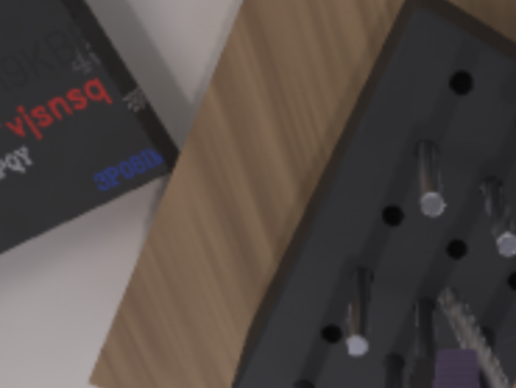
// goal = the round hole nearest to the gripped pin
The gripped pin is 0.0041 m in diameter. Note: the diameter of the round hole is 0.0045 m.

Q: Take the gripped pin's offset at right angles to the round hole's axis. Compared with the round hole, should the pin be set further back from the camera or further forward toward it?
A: Further back

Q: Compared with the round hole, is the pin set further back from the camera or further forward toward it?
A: Further forward

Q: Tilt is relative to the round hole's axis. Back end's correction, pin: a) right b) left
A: b

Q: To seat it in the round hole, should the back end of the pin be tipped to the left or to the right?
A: left

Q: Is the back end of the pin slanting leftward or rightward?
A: It slants rightward.

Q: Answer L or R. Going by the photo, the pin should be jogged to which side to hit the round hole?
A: R

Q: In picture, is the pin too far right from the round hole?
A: No

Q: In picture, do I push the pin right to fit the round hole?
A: Yes
